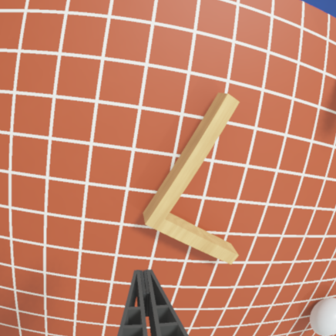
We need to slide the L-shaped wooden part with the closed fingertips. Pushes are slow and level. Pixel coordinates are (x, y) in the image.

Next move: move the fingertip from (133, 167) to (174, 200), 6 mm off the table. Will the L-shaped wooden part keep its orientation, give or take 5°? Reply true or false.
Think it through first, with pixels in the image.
In the image, it goes mostly right.
The center of mass is at (193, 195).
The push's line passes below the center of mass.
Pushing right, below the center of mass, turns it counterclockwise.
Answer: false
